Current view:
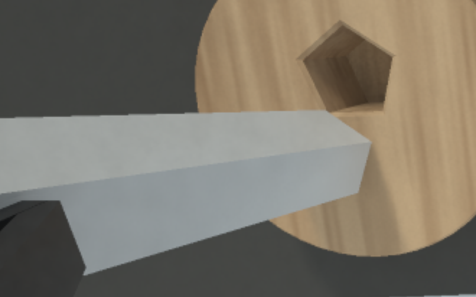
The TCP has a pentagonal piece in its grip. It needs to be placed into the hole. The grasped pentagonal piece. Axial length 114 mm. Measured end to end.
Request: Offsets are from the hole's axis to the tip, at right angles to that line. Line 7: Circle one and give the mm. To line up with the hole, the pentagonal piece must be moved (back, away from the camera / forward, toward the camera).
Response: Forward, toward the camera, 12 mm
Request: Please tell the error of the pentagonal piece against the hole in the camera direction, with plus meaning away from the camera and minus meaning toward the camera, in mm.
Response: +12 mm
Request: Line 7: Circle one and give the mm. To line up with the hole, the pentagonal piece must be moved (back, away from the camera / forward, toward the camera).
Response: Forward, toward the camera, 12 mm
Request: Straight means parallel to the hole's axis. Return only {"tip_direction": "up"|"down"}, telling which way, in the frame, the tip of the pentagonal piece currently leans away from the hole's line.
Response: {"tip_direction": "down"}
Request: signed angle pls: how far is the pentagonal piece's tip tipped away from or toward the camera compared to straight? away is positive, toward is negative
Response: +3°
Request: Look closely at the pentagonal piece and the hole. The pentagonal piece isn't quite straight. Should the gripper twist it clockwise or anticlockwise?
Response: anticlockwise
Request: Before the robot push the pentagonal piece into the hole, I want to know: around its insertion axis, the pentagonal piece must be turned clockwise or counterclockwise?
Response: Counterclockwise
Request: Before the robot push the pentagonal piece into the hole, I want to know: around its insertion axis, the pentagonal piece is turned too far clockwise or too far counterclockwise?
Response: Too far clockwise
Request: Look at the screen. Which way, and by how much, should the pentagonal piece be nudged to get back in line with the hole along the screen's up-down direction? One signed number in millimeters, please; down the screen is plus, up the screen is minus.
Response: -18 mm
